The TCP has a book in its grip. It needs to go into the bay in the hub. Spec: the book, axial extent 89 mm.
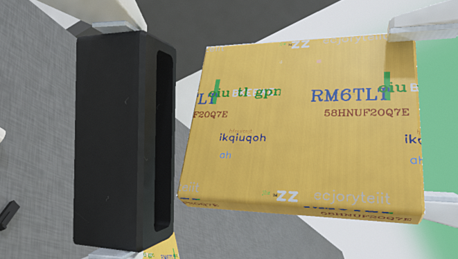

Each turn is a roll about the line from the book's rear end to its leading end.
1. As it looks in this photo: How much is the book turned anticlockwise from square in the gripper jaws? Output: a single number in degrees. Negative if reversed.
-25

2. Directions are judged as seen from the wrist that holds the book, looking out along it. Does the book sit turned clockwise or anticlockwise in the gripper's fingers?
Clockwise

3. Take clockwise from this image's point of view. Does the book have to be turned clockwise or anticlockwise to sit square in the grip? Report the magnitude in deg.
Anticlockwise, 25 degrees
